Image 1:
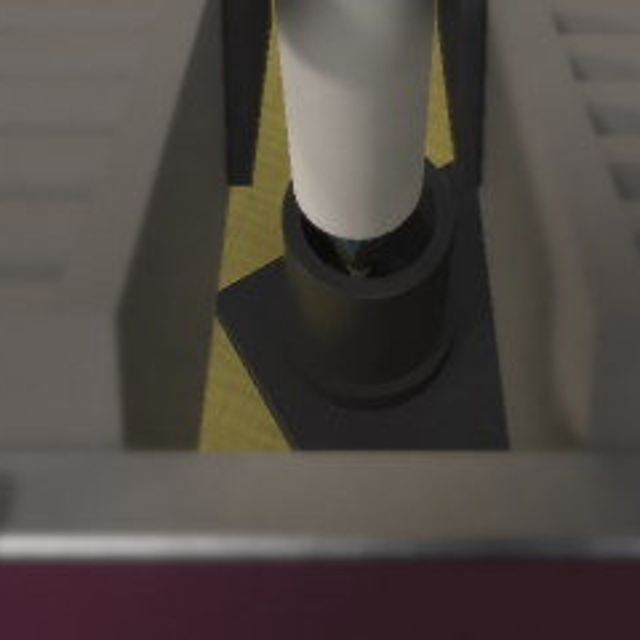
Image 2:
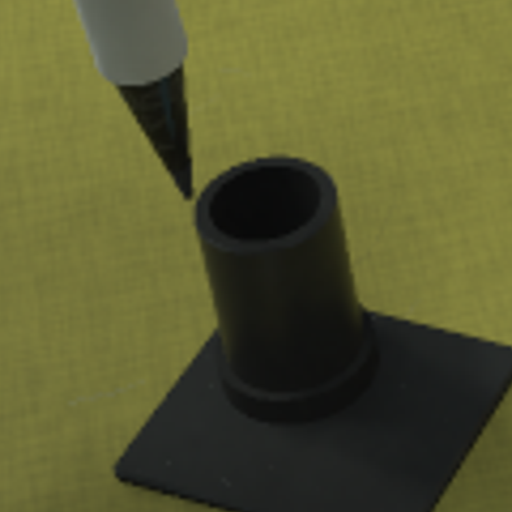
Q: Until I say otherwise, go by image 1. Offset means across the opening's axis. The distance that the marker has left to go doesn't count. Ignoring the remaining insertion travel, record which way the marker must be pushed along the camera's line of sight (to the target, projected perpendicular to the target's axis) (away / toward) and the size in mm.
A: Away, 13 mm

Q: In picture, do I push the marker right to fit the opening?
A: Yes

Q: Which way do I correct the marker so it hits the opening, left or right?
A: right

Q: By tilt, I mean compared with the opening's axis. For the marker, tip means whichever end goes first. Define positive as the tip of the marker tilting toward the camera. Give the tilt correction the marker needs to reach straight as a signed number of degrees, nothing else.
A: 4

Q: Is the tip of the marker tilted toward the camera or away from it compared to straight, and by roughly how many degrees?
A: Away from the camera, 4°

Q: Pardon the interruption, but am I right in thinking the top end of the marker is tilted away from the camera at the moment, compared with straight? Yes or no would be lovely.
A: No
